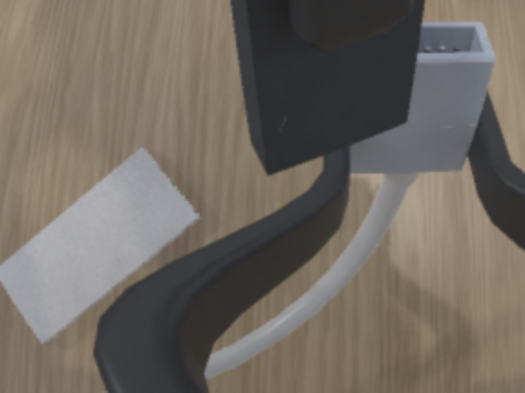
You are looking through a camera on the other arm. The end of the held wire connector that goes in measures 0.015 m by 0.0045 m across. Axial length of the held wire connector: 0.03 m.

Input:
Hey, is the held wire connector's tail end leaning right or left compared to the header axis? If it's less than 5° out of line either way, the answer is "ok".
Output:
ok
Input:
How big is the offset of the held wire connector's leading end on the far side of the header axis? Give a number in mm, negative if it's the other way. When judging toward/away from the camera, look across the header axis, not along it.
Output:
-20.9
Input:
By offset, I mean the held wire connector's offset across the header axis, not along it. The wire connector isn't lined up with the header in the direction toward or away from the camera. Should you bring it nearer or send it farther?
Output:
Farther
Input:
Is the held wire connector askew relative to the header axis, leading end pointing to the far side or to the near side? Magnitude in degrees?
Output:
0°
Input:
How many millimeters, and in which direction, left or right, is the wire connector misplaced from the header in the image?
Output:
9.2 mm, left
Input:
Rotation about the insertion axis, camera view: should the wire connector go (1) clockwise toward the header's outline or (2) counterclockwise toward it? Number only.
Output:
1
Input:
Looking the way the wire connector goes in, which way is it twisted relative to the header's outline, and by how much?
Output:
Counterclockwise, 26°
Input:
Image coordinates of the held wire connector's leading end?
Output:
(330, 135)
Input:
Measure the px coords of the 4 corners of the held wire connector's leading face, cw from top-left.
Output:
(250, 144), (384, 96), (406, 124), (268, 178)
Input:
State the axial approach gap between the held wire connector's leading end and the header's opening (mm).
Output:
3.8 mm
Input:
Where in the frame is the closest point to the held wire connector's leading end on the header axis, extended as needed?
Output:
(425, 16)
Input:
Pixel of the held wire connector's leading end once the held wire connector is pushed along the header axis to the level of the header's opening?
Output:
(329, 158)
